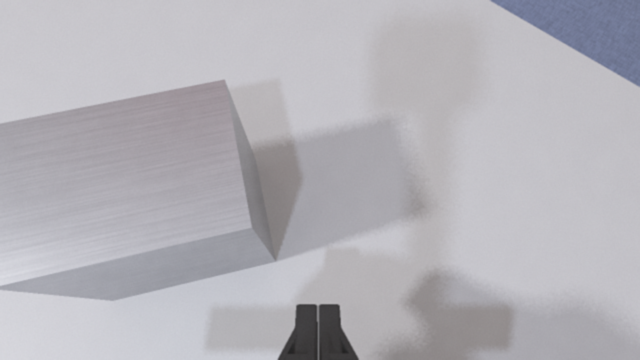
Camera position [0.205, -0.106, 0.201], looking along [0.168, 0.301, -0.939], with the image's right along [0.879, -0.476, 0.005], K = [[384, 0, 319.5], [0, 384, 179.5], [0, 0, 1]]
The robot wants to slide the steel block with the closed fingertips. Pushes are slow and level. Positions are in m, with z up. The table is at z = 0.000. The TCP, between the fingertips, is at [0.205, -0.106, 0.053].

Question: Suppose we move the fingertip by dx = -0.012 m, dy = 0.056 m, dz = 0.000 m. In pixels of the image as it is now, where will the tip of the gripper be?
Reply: [226, 204]

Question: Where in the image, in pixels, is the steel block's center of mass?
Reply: [161, 205]

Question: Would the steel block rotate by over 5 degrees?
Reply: Yes
